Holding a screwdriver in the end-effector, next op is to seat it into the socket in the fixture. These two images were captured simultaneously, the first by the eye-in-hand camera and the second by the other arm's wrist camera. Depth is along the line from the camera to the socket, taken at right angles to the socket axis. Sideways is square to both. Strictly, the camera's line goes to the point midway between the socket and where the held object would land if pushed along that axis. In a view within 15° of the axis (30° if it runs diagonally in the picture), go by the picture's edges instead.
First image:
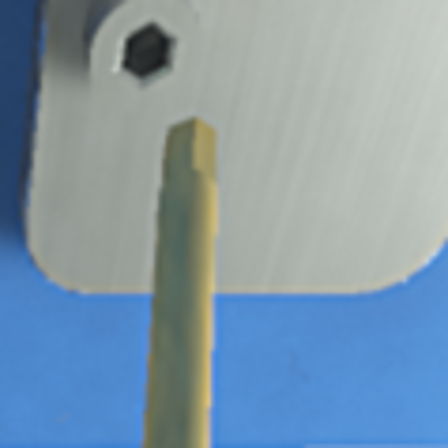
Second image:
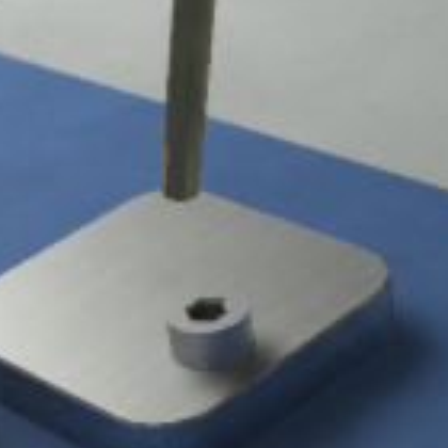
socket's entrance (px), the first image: [146, 55]
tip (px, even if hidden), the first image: [190, 139]
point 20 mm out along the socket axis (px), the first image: [166, 131]
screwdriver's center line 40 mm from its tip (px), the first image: [178, 383]
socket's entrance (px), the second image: [207, 309]
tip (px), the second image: [178, 194]
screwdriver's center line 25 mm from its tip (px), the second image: [189, 55]
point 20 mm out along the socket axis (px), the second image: [192, 209]
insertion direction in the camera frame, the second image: [0.14, 0.81, 0.57]
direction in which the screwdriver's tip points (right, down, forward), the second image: [-0.07, 0.82, 0.57]
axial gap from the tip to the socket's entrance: 0.0222 m
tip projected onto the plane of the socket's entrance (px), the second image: [196, 305]
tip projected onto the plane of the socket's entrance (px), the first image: [165, 54]

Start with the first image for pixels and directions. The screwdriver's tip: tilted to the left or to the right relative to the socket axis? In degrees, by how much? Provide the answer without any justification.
right, 11.3°

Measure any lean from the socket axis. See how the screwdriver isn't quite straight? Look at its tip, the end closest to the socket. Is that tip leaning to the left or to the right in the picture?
Right

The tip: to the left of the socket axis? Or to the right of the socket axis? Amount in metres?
right, 0.0024 m

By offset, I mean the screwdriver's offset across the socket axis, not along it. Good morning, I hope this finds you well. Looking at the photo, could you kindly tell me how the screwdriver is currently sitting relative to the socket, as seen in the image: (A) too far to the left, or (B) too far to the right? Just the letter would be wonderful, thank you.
B

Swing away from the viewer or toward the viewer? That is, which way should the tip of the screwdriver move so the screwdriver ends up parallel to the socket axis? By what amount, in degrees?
away, 4.5°

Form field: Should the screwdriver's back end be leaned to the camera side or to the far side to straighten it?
The back end should be leaned 4.5° to the camera side.
